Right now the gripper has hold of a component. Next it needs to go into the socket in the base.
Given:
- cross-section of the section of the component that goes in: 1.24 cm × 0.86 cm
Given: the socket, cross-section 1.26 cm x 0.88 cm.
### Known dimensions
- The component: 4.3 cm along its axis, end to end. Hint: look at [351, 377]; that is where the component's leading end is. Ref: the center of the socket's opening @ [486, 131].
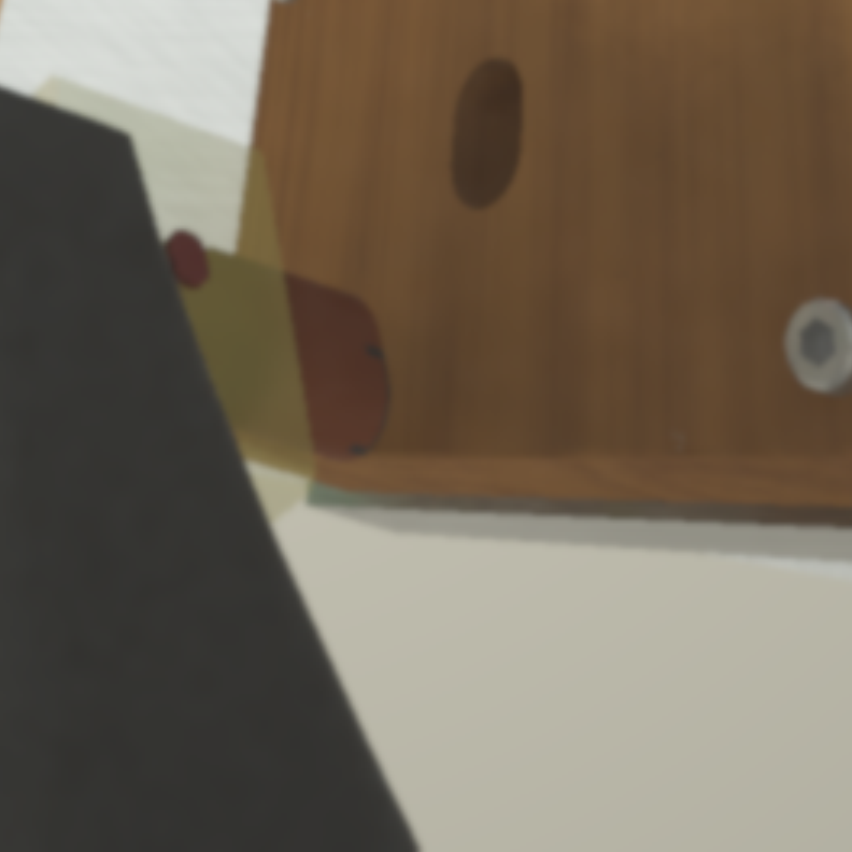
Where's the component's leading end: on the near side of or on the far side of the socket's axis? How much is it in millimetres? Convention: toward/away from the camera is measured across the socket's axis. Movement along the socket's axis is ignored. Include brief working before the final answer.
Tip at [351, 377], socket at [486, 131]
Gap along the axis ≈ 7.3 mm
Pushed straight in, it lands at [431, 403]
Its miss has a component of 11.6 px to the near side
Scale that way ≈ 7.85 px/mm
Offset = 11.6 / 7.85 = 1.5 mm
=> 1.5 mm to the near side

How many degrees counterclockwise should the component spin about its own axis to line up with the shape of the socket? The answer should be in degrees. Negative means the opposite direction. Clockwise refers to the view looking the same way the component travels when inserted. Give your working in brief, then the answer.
Across its tip, its midline runs from [337, 307] to [366, 452]
Matched to the socket, that would run from [357, 298] to [344, 461]
So it's rolled about 25° counterclockwise
=> -25
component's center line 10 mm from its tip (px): [240, 341]
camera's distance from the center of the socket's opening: 13.3 cm
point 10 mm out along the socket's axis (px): [383, 92]
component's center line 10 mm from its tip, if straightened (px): [237, 340]
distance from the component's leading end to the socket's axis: 21.1 mm
